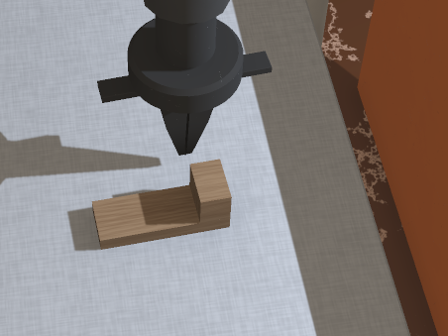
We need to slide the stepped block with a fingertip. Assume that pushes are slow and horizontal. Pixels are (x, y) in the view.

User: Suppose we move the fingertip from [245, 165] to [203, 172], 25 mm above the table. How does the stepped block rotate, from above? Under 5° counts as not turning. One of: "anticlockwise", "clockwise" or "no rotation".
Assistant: anticlockwise
